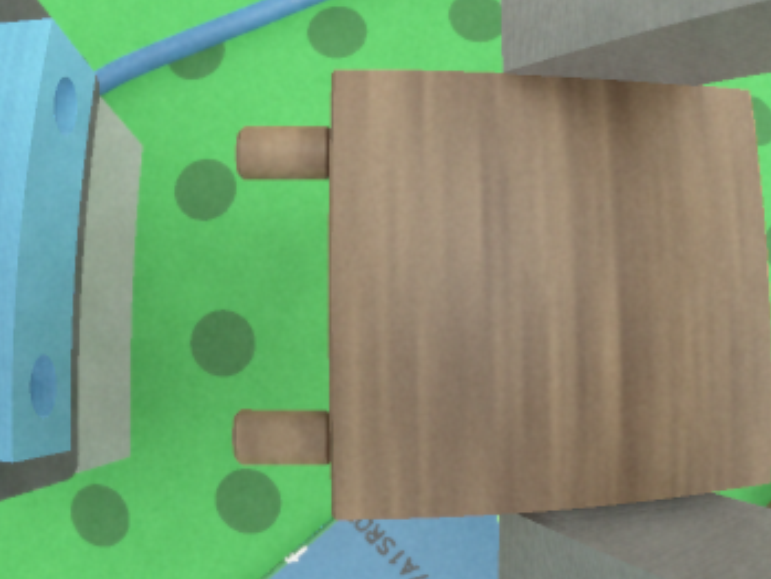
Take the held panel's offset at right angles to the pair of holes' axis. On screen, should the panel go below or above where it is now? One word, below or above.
above

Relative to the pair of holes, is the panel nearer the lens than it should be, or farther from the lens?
Farther

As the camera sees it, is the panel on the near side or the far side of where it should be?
the far side
